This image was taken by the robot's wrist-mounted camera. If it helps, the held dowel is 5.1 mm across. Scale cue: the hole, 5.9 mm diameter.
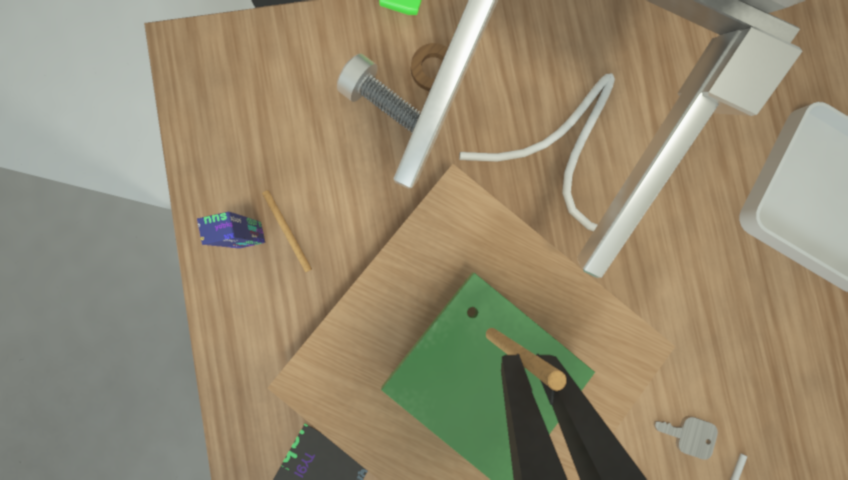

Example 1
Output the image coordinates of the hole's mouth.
[472, 312]
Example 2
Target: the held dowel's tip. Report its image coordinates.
[491, 333]
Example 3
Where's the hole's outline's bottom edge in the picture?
[472, 318]
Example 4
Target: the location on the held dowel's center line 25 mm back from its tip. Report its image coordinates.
[510, 347]
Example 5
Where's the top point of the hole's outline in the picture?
[472, 306]
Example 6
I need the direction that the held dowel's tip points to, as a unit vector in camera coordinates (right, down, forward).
[-0.10, 0.04, 0.99]
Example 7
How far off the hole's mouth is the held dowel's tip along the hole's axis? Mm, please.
Hard to tell from nearly end-on: roughly 21 to 45 mm. A look from the side would help.
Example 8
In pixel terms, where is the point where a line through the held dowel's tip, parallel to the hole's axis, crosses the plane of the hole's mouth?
[472, 320]
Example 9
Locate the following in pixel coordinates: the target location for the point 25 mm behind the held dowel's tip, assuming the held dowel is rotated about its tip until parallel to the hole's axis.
[508, 345]
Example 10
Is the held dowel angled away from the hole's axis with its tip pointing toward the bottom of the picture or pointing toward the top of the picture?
Up
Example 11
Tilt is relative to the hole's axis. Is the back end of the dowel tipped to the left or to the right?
right
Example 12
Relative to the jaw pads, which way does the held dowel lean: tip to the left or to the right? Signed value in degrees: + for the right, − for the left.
-6
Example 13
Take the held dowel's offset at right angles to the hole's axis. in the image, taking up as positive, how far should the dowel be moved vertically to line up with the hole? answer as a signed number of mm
+4.2 mm
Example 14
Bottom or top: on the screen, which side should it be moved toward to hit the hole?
top
